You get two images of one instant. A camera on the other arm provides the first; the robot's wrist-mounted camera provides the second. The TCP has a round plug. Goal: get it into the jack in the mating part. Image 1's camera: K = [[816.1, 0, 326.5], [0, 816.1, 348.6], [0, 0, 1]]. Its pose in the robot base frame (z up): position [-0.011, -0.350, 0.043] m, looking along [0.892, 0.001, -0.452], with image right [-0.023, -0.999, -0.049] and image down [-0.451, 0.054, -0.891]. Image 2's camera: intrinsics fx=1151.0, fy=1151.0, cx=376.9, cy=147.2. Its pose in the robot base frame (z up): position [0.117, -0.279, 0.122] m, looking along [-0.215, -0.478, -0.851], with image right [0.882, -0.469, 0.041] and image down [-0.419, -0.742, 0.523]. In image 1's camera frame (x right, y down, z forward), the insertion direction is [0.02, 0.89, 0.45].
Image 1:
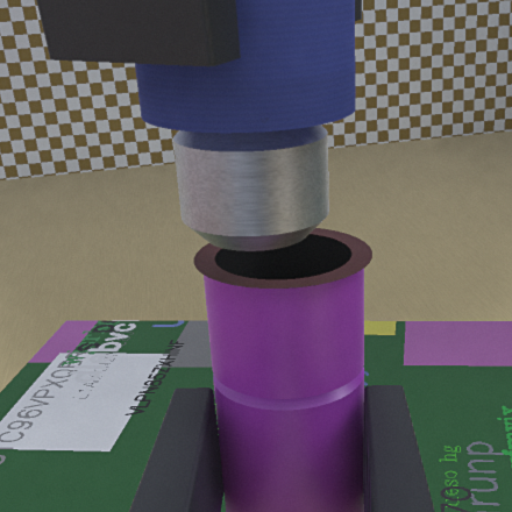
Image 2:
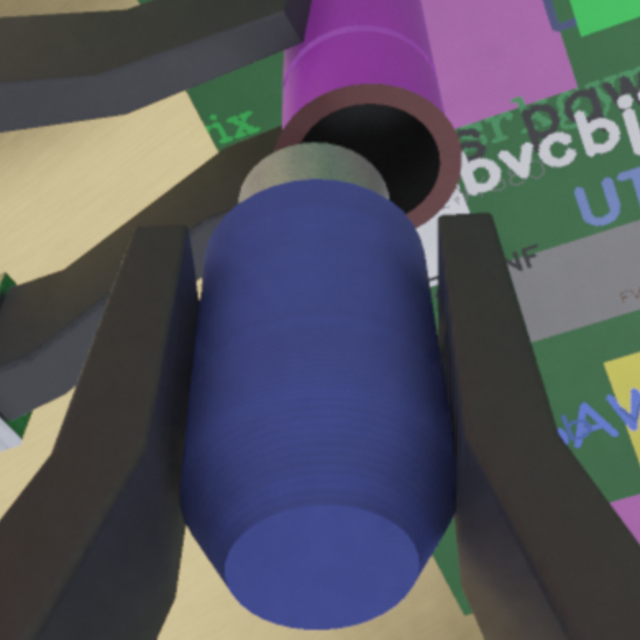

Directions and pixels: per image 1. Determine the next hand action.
Shift the round plug 3 mm to the right and 6 mm away from the viewer. Then slide it straight in.
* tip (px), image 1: [257, 233]
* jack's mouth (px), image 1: [283, 254]
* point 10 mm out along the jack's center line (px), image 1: [279, 176]
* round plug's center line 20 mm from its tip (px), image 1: [245, 52]
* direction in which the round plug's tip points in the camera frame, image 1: [0.02, 0.89, 0.45]
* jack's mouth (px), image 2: [367, 165]
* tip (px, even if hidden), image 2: [313, 193]
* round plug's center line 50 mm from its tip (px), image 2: [322, 561]
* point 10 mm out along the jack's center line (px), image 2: [372, 216]
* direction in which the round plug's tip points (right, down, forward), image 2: [-0.06, -0.54, 0.84]
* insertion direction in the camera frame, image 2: [-0.06, -0.54, 0.84]
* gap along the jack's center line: 5 mm
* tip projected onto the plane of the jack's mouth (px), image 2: [313, 170]
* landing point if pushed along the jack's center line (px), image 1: [259, 272]
